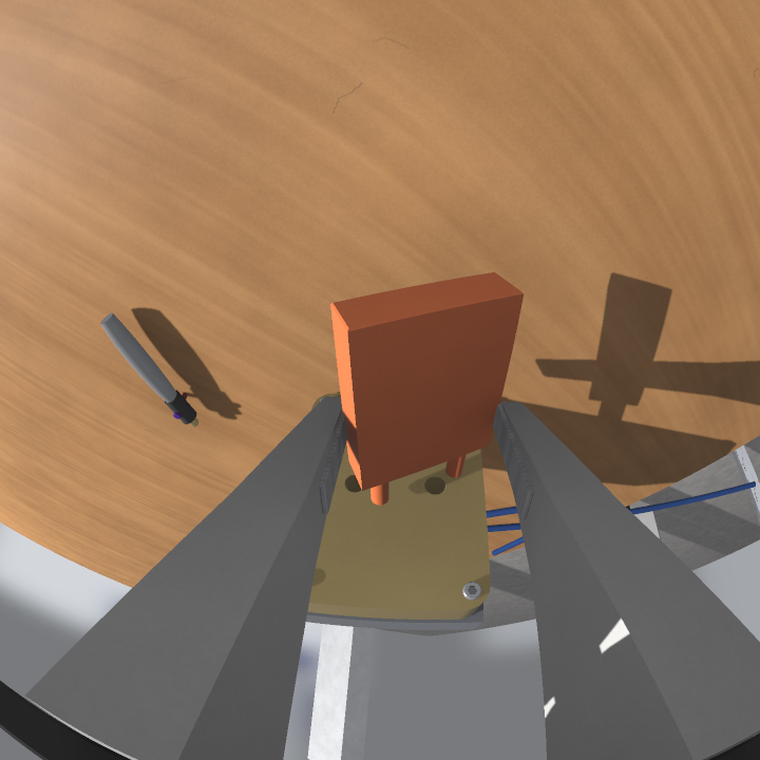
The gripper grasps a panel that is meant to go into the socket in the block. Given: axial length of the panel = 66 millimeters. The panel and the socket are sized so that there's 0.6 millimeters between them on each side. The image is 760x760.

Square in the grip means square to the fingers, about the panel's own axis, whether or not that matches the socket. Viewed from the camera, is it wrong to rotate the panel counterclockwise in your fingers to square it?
Yes

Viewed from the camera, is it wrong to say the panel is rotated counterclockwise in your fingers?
No

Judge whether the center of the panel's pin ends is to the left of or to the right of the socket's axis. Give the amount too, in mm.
7.3 mm right

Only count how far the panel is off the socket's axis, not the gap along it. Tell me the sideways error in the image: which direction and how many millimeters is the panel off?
Right, 7.3 mm

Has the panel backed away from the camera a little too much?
No

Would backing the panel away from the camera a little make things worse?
No

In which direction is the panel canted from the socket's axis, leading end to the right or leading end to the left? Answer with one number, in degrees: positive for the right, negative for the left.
-1

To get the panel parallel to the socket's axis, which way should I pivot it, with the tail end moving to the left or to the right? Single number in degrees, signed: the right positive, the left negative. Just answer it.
-1

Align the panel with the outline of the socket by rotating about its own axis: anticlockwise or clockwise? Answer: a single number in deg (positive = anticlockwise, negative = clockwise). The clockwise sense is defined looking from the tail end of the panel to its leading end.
-26

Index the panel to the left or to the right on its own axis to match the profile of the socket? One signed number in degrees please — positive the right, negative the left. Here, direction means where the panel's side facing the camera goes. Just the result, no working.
-26

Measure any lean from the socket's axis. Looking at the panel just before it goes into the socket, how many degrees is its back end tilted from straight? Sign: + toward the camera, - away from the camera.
-6°
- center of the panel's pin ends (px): (418, 485)
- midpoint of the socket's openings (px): (395, 484)
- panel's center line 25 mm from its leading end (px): (422, 432)
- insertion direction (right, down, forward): [0.06, 0.67, 0.74]
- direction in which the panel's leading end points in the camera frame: [0.03, 0.75, 0.66]
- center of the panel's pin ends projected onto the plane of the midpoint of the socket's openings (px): (417, 487)
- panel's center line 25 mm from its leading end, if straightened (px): (420, 440)
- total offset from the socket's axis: 7.4 mm
